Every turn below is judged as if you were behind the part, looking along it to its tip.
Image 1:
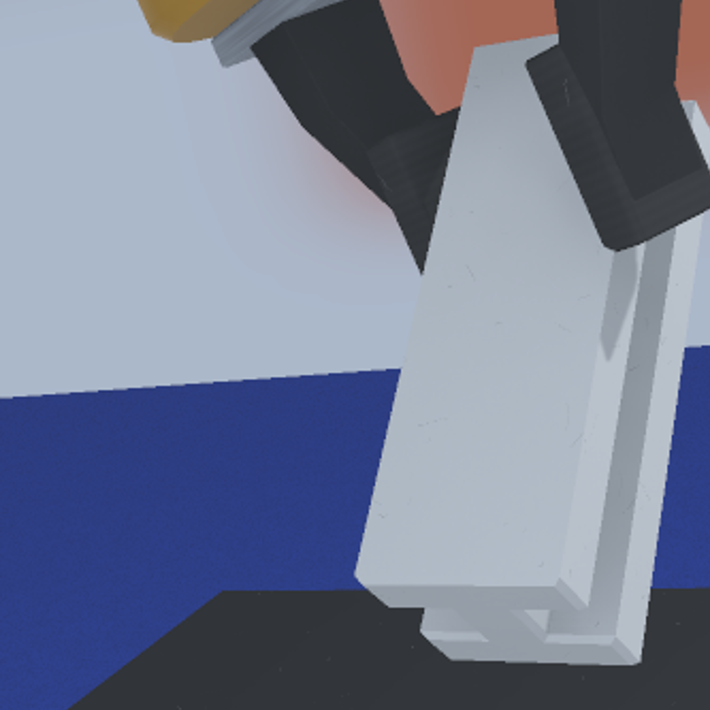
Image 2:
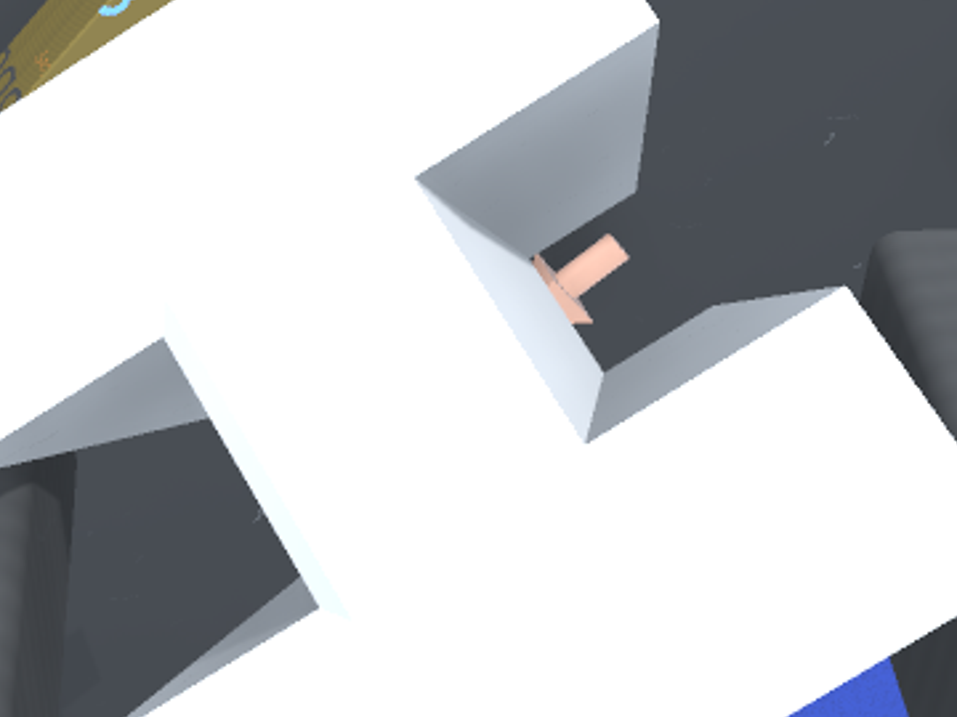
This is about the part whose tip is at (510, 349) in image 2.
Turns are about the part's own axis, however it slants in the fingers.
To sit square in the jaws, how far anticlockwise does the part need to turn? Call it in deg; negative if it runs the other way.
-30
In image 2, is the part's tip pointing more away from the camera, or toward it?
away
